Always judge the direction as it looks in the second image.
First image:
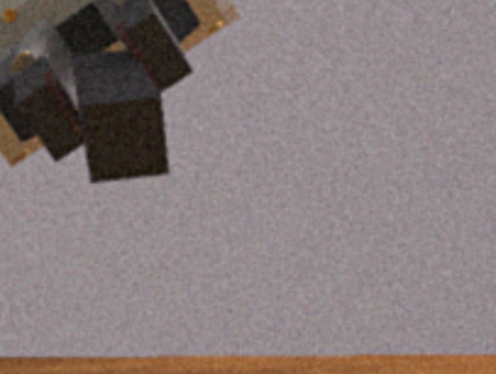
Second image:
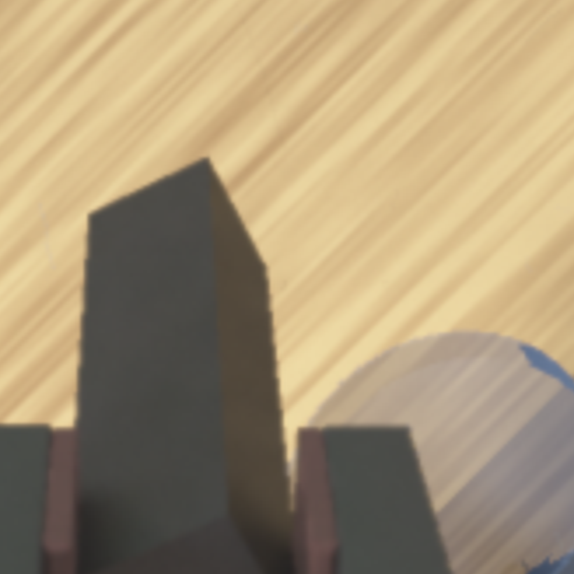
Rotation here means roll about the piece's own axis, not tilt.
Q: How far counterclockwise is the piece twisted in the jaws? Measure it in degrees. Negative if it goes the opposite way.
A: 27.3
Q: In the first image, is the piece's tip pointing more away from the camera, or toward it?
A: toward
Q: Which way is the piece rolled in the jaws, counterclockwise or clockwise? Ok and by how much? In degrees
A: counterclockwise, 27.3°
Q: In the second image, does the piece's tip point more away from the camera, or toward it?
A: away
